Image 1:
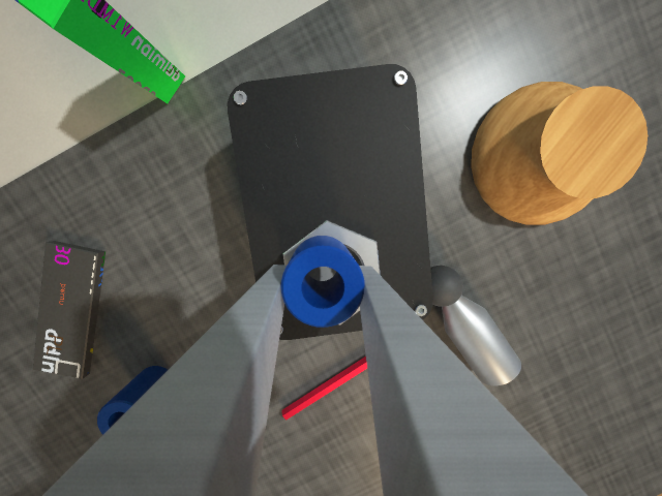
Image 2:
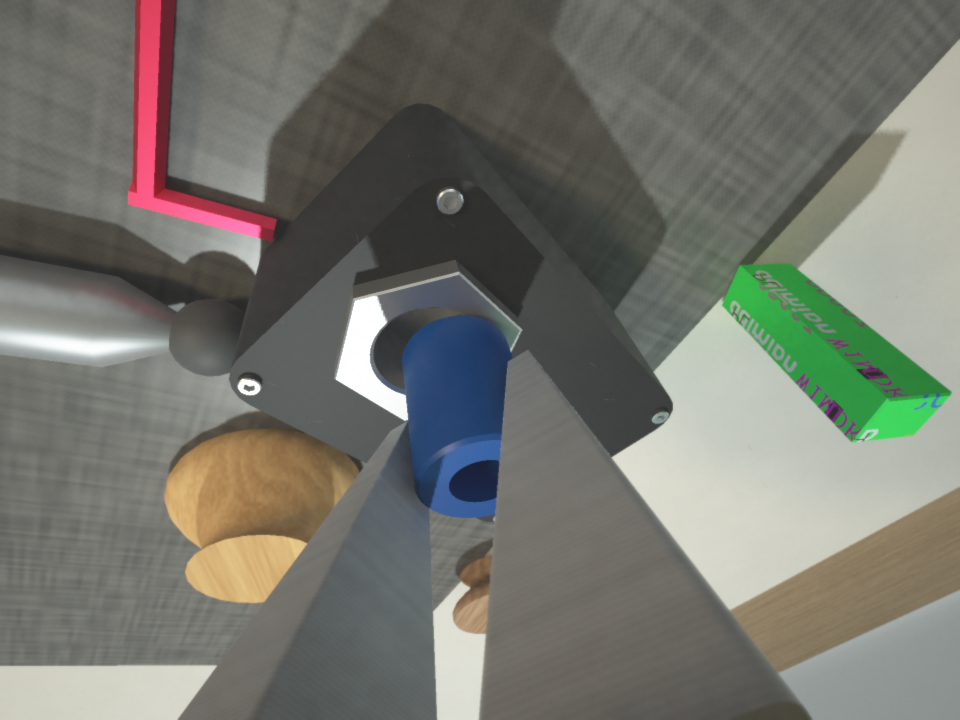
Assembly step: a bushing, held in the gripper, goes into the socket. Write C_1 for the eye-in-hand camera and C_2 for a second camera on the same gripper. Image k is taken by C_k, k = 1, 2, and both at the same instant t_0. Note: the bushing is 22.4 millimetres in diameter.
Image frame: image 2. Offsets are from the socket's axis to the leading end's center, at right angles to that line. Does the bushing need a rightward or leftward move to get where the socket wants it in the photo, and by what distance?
Leftward, 5.4 mm
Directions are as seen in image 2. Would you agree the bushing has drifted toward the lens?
No
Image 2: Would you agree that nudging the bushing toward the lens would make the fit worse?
No
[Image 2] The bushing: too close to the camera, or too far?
Too far
